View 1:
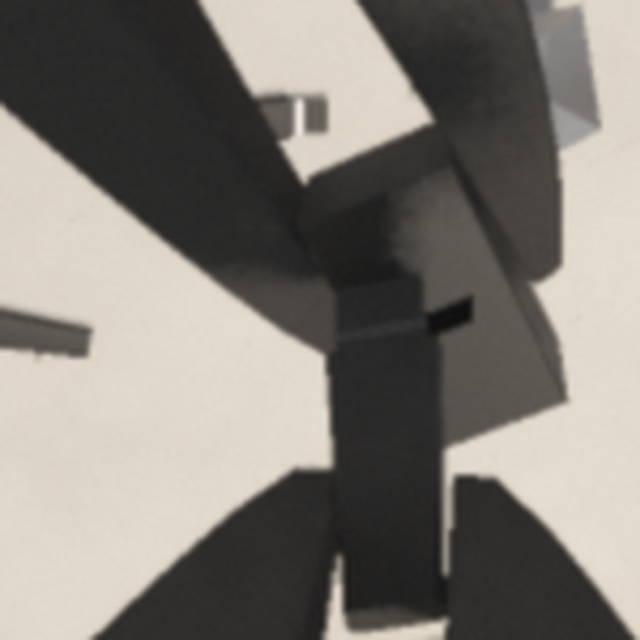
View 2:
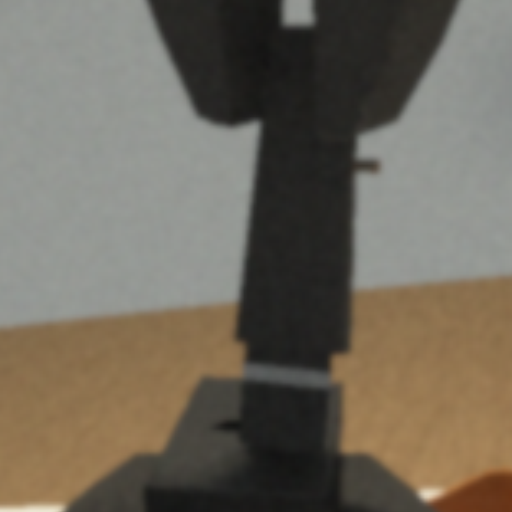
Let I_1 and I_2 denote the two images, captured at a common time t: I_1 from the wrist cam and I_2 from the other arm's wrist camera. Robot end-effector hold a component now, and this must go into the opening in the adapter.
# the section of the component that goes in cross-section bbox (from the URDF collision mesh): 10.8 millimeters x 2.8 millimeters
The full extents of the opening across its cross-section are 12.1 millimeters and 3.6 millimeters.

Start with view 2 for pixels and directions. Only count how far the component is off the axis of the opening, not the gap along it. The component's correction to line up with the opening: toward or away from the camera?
Away
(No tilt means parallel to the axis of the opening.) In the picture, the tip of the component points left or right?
left
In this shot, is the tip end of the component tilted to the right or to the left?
It's tilted to the left.
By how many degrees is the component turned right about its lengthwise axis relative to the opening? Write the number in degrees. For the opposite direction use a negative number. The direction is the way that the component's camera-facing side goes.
-14.2
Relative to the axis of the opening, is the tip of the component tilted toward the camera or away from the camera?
toward
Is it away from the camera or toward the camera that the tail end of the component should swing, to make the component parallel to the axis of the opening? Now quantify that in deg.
toward, 11.5°
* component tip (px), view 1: (381, 291)
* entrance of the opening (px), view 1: (436, 322)
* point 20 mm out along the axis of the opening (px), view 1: (436, 411)
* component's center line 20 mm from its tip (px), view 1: (386, 406)
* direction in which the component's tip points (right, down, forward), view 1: [-0.05, -0.69, 0.72]
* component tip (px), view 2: (284, 447)
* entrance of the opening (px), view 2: (258, 426)
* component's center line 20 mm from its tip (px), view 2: (297, 278)
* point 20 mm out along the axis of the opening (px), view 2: (259, 270)
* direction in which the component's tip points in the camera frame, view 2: [-0.07, 0.99, 0.13]
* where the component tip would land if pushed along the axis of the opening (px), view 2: (284, 451)
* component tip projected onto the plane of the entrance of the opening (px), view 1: (381, 289)
